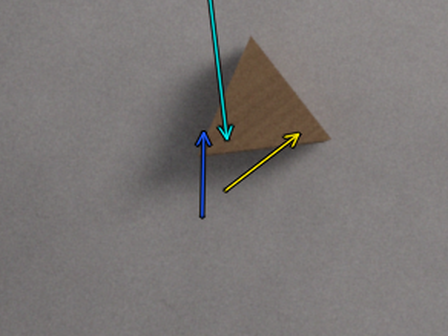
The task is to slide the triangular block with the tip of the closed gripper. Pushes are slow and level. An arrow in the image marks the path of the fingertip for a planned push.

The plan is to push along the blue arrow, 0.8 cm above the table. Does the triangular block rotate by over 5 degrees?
Yes.
